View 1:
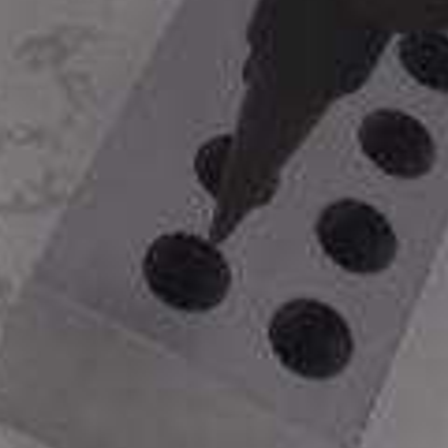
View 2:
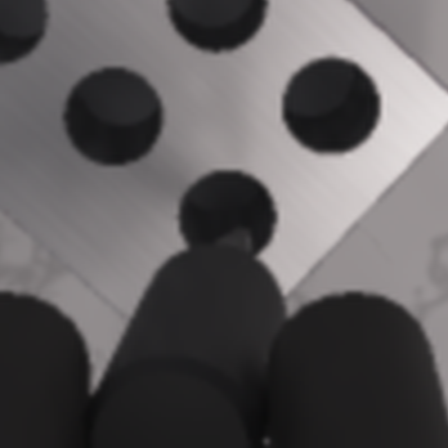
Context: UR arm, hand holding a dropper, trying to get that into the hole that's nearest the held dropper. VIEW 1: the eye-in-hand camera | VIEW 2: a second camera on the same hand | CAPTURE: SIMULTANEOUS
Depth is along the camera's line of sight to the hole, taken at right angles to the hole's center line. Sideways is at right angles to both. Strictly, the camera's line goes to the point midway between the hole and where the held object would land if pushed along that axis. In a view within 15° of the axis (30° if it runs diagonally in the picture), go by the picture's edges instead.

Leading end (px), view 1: [217, 237]
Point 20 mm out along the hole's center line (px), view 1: [236, 195]
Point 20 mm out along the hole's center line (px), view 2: [232, 252]

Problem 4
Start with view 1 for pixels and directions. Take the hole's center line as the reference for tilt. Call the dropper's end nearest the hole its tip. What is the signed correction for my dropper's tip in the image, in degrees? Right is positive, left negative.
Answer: -4.2°
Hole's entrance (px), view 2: [227, 218]
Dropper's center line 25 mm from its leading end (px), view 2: [223, 286]
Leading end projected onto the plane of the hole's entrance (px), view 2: [236, 217]
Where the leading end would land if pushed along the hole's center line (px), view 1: [190, 279]
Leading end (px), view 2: [239, 236]
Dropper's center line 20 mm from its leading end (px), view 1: [264, 139]
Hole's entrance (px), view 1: [187, 271]

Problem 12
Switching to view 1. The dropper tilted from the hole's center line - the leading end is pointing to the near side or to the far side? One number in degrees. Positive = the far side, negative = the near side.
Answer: -3.5

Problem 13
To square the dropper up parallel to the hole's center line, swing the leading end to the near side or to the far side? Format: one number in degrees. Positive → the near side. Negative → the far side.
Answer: -3.5

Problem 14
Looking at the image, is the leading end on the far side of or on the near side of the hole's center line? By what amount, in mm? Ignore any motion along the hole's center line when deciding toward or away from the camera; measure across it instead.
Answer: 1 mm to the near side
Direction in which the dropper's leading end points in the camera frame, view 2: [0.10, -0.26, 0.96]

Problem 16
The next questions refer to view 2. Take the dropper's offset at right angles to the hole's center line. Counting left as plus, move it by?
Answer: 1 mm
